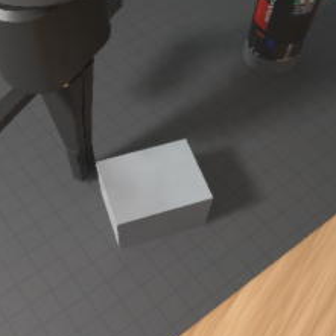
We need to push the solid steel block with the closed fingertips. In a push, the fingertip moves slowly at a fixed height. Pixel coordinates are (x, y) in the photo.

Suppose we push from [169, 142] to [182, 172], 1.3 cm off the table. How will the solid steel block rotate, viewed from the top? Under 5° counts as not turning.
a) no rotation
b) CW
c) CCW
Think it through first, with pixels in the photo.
In the photo, it goes mostly down.
The center of mass is at [152, 194]. Projected to the push's height, it's at [152, 200].
The push's line passes right of the center of mass.
Pushing down, right of the center of mass, turns it clockwise.
Answer: b
